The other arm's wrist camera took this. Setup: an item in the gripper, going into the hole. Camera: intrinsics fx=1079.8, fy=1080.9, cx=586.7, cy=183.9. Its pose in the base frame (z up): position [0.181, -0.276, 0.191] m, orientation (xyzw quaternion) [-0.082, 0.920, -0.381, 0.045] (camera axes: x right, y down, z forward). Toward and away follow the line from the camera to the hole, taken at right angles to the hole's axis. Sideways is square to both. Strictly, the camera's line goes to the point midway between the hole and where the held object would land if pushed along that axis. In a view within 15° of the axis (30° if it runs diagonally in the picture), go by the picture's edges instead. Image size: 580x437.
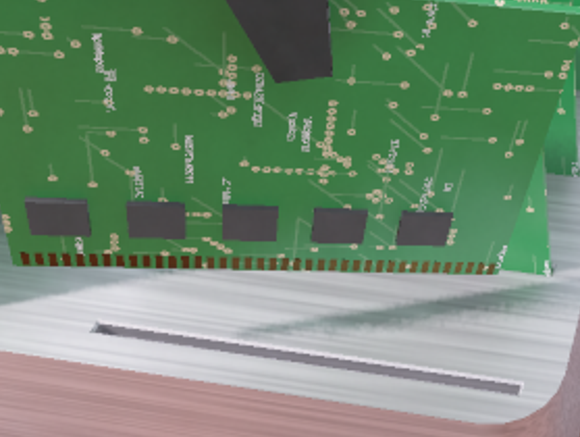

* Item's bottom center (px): (271, 267)
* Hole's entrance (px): (301, 356)
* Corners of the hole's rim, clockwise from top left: (105, 322), (513, 382), (510, 392), (99, 331)
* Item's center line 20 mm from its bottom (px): (276, 195)
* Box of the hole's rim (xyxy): [99, 322, 513, 392]
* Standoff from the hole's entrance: 16.7 mm
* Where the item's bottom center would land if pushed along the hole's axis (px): (291, 327)

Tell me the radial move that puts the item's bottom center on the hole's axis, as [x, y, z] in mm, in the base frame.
[-4.2, 5.9, 0.0]

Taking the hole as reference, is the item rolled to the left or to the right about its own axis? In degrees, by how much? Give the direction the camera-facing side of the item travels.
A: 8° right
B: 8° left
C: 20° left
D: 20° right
D

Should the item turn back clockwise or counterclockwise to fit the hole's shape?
clockwise

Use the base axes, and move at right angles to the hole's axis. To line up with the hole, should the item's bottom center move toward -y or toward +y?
+y

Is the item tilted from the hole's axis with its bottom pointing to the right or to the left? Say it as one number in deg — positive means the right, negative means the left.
-13

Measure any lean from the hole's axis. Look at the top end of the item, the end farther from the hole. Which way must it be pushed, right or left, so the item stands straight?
Left

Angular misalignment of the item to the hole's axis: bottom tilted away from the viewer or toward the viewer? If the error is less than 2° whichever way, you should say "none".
Away

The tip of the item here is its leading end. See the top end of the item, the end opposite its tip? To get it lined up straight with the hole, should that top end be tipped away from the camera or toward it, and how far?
Away from the camera, 11 degrees.

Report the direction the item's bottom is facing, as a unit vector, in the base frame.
[0.29, -0.02, -0.96]

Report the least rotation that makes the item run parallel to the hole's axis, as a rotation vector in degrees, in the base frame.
[1, 17, 0]

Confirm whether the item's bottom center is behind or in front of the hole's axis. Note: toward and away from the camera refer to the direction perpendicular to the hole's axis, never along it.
Behind

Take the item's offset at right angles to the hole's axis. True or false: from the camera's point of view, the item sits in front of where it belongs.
False
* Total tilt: 17°
